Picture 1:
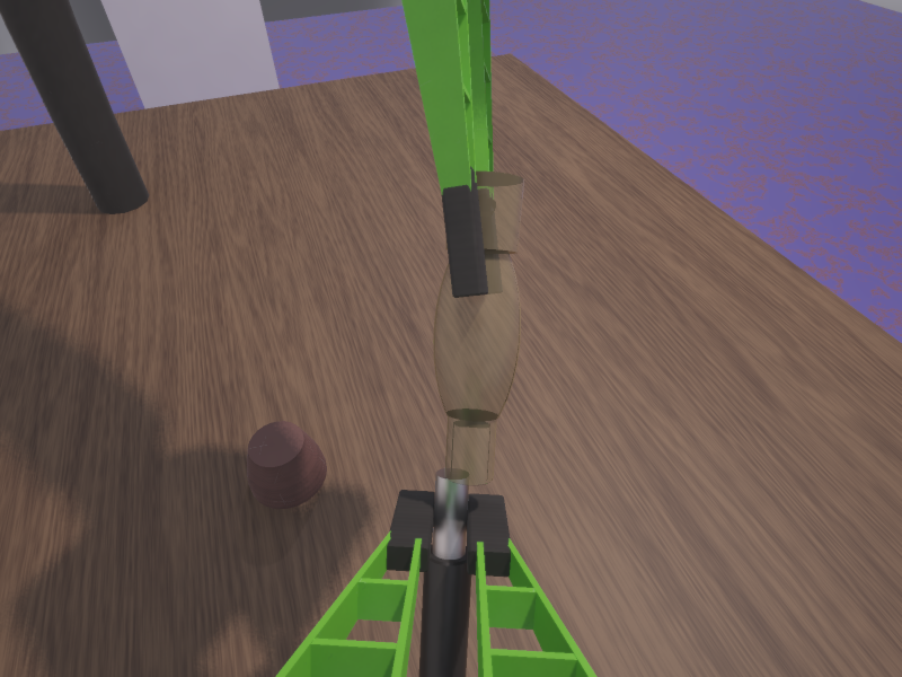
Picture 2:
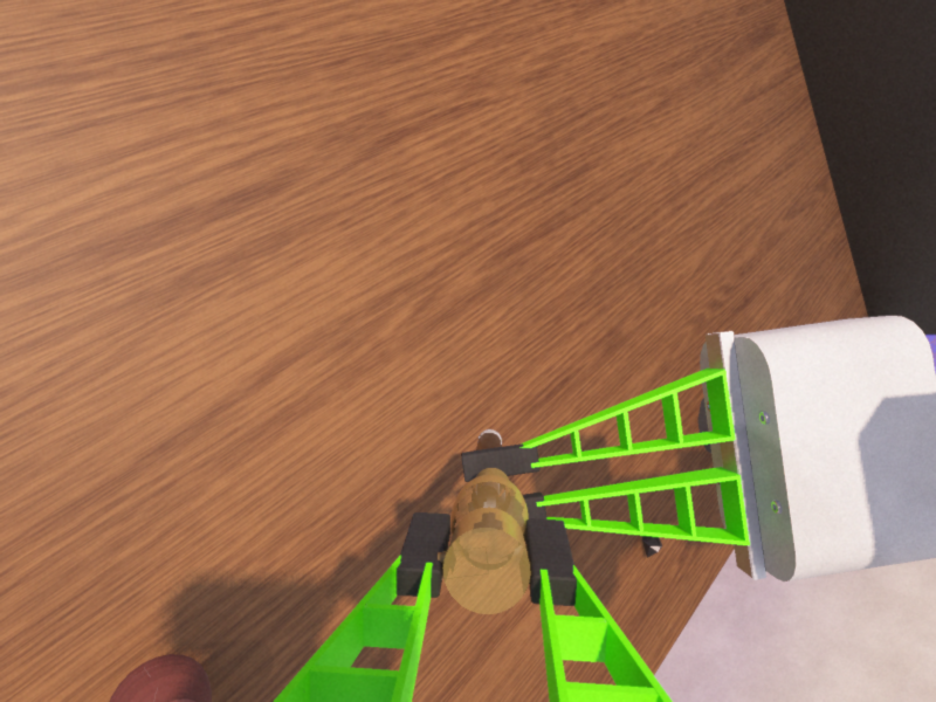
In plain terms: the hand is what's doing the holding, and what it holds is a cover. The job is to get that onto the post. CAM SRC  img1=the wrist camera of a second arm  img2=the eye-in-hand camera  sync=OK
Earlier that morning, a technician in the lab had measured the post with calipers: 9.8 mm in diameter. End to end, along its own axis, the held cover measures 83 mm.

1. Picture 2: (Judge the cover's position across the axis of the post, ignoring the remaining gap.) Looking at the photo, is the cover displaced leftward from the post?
No

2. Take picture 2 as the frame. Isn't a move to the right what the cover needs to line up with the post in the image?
No

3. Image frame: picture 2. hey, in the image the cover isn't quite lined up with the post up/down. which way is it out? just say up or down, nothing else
up

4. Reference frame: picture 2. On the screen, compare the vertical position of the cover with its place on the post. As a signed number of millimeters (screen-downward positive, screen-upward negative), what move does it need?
+5.0 mm
